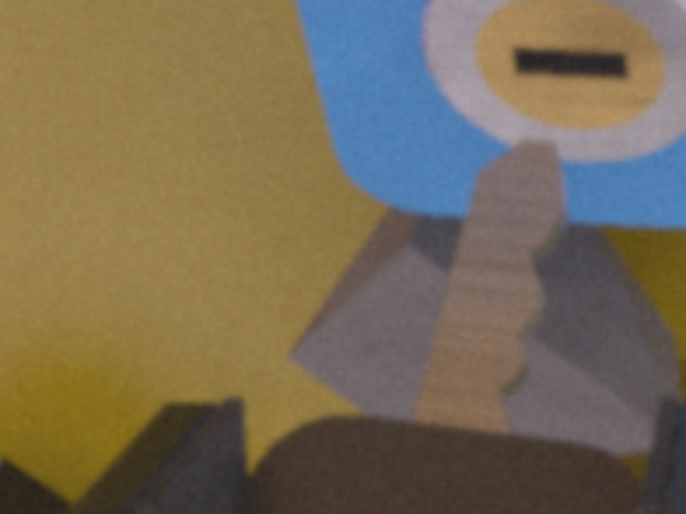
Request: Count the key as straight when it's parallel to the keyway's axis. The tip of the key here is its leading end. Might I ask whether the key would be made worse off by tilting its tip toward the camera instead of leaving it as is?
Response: Yes
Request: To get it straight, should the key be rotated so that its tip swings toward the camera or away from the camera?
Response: Away from the camera
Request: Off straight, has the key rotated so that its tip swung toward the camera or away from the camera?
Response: Toward the camera
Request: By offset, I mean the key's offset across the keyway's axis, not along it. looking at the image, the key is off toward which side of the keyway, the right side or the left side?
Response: the left side
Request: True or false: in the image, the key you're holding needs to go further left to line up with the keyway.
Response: False
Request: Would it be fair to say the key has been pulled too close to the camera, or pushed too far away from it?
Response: pushed
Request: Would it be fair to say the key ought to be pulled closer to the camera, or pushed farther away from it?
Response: pulled
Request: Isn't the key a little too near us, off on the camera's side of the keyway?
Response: No
